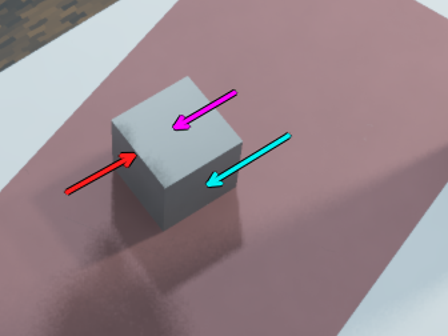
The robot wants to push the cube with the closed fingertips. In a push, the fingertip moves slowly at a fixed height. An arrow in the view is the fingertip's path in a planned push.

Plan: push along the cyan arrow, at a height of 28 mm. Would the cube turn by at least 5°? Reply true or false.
true
